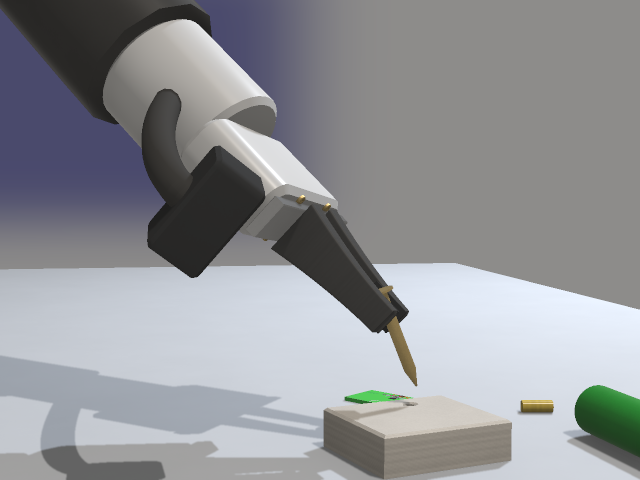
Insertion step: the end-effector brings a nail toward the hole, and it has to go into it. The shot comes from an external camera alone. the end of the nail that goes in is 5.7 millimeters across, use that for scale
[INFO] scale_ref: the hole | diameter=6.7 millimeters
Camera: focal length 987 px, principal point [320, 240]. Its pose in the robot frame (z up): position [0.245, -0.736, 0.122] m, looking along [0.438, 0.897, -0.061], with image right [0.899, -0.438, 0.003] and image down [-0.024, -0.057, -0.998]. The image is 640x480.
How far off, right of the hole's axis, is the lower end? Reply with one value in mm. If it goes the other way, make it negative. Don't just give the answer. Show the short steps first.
Lower end at [416, 386], hole at [409, 403]
Gap along the axis ≈ 8.2 mm
Pushed straight in, it lands at [416, 403]
Its miss has a component of 7.1 px right
Scale that way ≈ 2.17 px/mm
Offset = 7.1 / 2.17 = 3.3 mm
Final answer: 3.3

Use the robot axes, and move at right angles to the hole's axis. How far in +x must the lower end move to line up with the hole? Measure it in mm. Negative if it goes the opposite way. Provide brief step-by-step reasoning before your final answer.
Move right ≈ -3.3 mm, along [0.85, -0.52, 0.00]
Move away from the camera ≈ -0.7 mm, along [0.52, 0.85, 0.00]
x: -3.3 × 0.85 + -0.7 × 0.52 = -3.2 mm
Final answer: -3.2

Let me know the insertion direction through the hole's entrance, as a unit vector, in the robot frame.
[0.00, 0.00, -1.00]

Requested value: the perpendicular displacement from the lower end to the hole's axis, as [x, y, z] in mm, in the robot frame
[-3.2, 1.1, 0.0]

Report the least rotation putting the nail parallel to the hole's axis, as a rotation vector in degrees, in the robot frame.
[8, 20, 0]

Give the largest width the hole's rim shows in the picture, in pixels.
14 px

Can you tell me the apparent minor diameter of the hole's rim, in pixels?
3 px

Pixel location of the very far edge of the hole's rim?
[409, 402]
